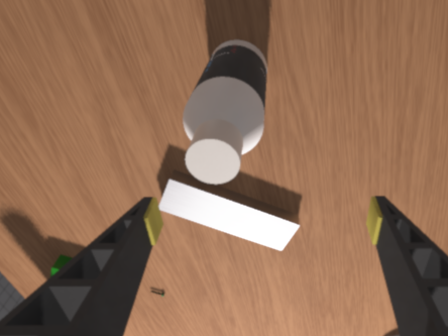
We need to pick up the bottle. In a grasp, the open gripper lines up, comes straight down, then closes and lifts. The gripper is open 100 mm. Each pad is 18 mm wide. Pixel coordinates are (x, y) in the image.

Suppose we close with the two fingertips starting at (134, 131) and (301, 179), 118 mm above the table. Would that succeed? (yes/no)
yes
